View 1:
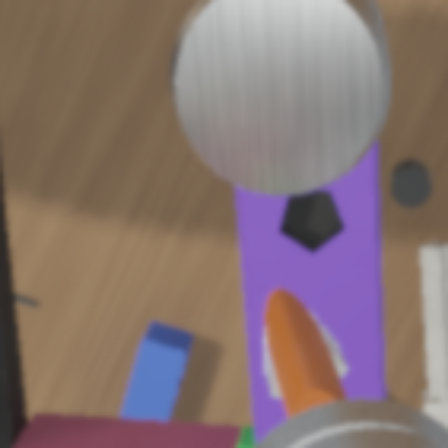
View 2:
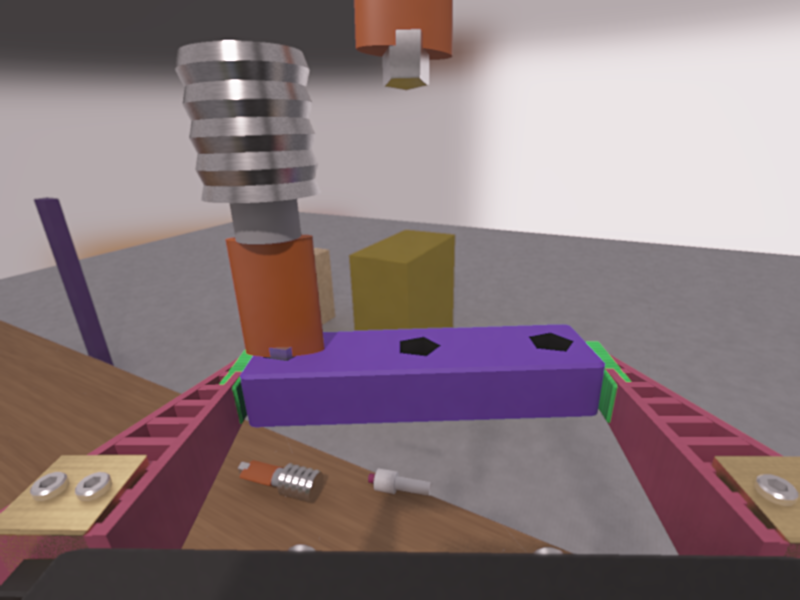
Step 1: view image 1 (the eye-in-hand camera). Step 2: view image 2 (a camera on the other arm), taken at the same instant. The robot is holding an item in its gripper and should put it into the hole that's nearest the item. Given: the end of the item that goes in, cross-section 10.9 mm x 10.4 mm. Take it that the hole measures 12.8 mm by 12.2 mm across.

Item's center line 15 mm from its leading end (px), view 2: [405, 12]
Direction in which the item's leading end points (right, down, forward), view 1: [-0.12, -0.42, 0.90]
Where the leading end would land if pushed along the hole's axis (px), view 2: [412, 346]
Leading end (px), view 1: [297, 344]
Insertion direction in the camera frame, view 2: [0.03, 0.93, 0.36]
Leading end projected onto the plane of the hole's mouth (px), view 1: [310, 211]
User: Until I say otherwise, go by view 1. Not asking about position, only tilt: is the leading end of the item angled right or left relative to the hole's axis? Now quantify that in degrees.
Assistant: Left, 9 degrees
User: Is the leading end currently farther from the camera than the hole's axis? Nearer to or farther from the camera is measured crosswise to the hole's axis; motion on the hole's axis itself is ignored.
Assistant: No
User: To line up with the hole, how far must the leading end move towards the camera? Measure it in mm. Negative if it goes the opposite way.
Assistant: -1.6
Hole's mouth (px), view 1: [311, 219]
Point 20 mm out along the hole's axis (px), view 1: [308, 252]
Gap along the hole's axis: 68.5 mm
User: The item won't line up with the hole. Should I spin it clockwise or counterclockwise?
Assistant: Spin it 15° clockwise.
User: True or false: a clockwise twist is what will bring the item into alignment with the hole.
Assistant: True
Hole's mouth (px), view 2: [418, 346]
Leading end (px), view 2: [405, 83]
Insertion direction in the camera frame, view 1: [0.04, -0.41, 0.91]
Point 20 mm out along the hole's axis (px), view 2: [416, 280]
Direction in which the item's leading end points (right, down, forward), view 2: [0.01, 0.98, 0.20]
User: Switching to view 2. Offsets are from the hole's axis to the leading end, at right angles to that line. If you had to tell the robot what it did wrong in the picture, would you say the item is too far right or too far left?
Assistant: I'd say it's too far left.
